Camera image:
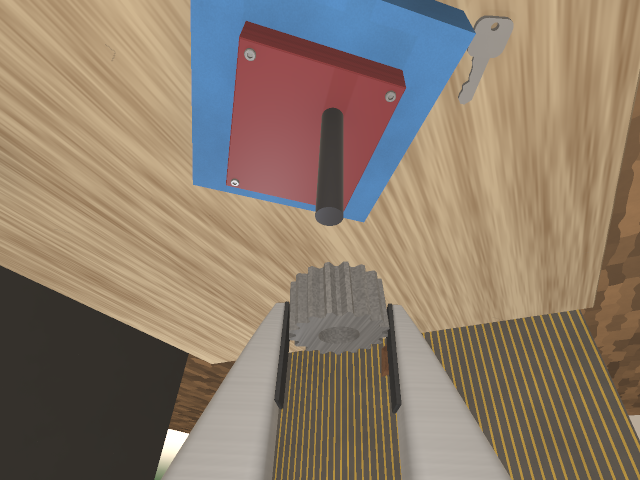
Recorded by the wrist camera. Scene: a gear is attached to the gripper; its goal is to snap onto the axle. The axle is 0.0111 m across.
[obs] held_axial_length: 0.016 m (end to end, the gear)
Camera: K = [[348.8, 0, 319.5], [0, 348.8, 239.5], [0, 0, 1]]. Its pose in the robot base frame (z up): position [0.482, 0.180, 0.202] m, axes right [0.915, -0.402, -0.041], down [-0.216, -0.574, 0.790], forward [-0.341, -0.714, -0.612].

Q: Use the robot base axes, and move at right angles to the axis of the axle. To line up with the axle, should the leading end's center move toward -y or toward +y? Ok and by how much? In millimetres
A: -y, 1.6 mm
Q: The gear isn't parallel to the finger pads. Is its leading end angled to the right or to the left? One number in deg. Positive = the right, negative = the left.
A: -4
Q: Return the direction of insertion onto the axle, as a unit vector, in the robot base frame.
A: [0.00, 0.00, -1.00]
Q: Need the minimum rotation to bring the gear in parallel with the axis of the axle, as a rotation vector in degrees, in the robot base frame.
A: [-1, -4, 0]
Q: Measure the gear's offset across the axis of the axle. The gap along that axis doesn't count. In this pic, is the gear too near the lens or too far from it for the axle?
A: Too near
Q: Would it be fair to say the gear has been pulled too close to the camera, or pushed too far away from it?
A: pulled
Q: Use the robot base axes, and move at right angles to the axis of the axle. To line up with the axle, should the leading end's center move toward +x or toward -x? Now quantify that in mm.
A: -x, 3.9 mm
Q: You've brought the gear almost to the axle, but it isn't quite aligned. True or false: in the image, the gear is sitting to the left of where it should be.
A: False
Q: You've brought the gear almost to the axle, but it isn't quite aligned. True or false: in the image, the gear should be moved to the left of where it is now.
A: True
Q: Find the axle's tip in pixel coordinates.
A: (329, 216)
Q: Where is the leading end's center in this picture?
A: (336, 287)
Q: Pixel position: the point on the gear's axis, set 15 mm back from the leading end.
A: (338, 331)
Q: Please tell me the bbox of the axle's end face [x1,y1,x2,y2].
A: [315, 207, 343, 226]
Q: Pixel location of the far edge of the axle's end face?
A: (329, 226)
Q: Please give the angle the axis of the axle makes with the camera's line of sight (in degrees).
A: 48°
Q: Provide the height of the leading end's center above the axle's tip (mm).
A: 33.3 mm
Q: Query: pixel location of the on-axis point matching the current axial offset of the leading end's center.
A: (326, 292)
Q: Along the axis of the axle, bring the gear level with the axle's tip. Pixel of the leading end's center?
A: (337, 211)
